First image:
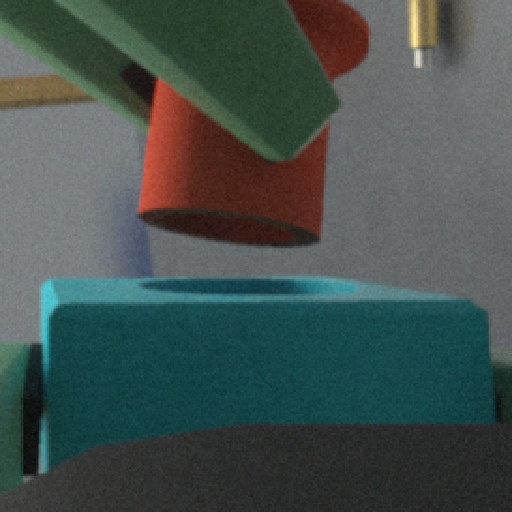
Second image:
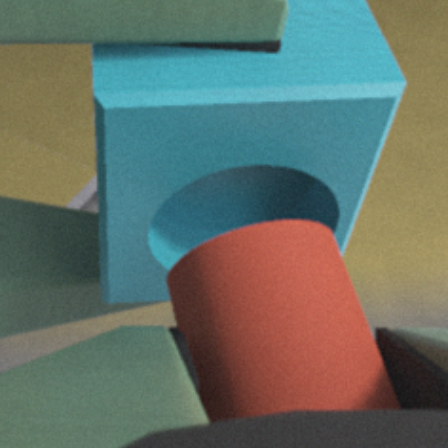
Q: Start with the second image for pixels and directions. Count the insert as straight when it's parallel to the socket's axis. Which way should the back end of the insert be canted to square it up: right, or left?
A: It should be canted left.

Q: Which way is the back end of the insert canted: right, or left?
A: It's canted right.

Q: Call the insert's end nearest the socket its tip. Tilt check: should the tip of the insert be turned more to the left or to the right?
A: right

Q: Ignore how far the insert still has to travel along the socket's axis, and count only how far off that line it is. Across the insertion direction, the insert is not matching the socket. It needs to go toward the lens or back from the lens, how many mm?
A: Back from the lens, 2.9 mm.

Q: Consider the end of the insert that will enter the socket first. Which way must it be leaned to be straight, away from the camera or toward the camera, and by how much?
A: Away from the camera, 12°
